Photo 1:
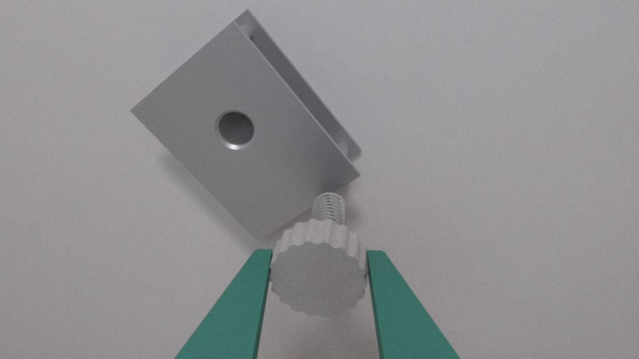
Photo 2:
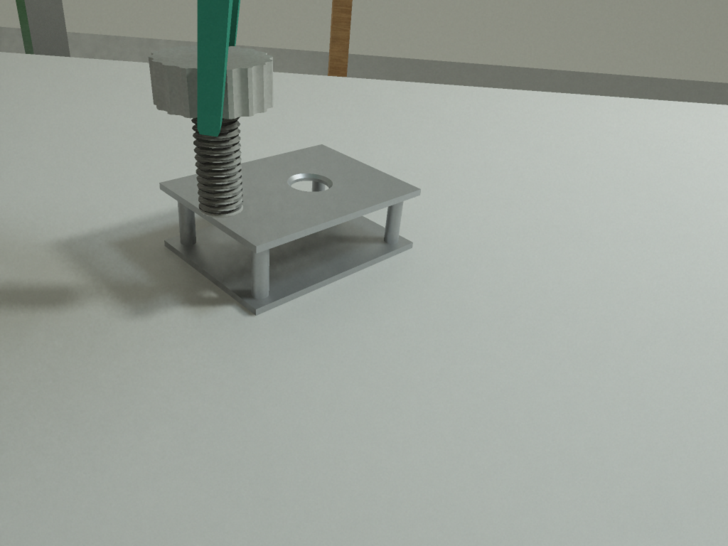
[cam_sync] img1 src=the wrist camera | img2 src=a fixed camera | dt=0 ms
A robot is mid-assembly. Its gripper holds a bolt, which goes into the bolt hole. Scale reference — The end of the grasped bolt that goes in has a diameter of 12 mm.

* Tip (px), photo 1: (330, 205)
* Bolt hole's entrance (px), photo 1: (235, 130)
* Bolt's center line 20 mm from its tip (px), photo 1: (324, 239)
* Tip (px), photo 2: (221, 209)
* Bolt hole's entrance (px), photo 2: (310, 182)
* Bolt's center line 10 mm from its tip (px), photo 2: (219, 174)
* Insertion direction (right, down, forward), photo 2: [-0.09, 0.85, 0.51]
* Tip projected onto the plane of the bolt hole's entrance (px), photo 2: (221, 227)
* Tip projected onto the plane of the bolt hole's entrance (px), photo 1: (331, 197)

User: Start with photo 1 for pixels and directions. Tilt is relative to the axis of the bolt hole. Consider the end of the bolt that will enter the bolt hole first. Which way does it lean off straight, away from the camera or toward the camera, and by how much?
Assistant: Toward the camera, 2°

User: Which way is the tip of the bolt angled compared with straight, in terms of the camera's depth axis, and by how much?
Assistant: Toward the camera, 2°

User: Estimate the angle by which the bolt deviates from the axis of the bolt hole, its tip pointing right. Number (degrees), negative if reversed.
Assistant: 1

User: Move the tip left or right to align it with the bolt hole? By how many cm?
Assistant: 3.96 cm left

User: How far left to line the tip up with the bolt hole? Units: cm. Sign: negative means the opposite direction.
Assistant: 3.96

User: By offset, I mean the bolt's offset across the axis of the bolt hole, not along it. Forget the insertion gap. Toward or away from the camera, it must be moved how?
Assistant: Toward the camera

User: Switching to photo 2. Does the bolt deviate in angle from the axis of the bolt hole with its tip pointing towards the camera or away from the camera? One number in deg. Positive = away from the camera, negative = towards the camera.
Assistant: -1
